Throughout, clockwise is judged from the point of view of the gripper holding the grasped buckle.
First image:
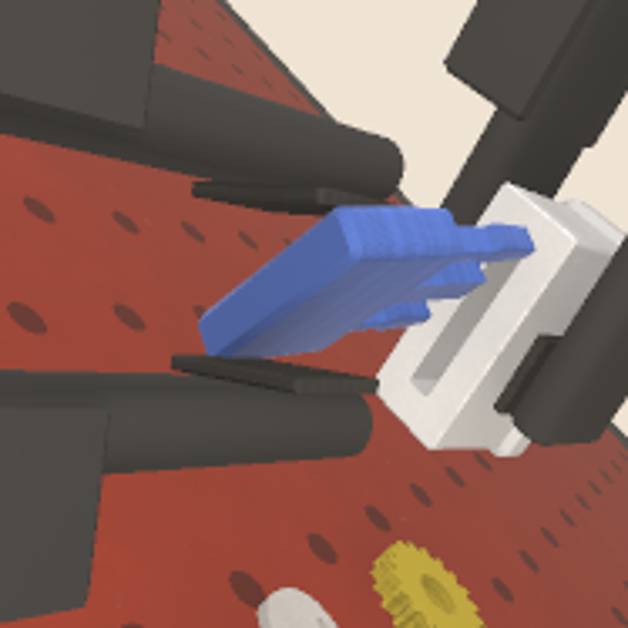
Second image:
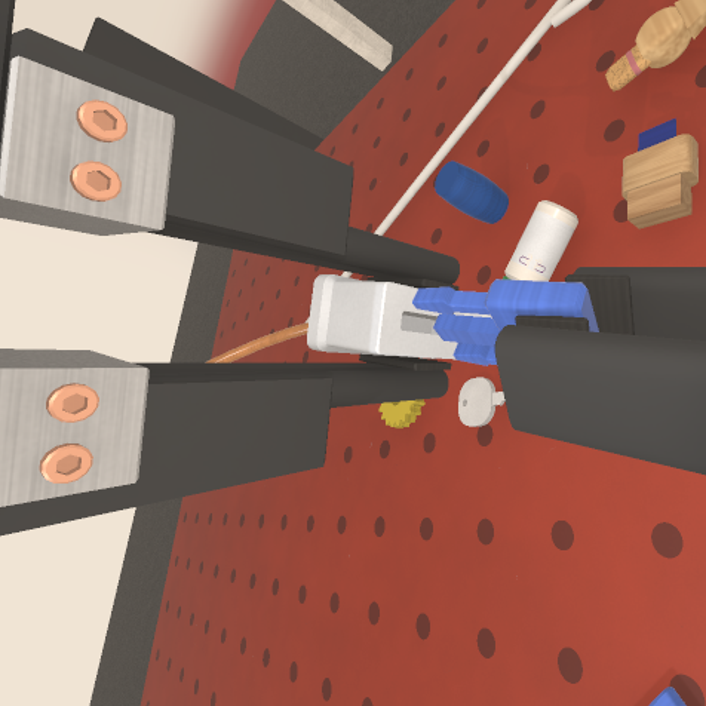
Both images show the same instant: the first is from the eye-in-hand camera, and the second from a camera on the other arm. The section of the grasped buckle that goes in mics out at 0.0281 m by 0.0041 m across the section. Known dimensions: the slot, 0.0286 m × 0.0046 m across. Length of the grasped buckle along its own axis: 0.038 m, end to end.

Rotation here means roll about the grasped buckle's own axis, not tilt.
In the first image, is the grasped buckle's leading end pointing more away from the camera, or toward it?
Away

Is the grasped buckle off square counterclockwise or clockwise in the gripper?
Counterclockwise
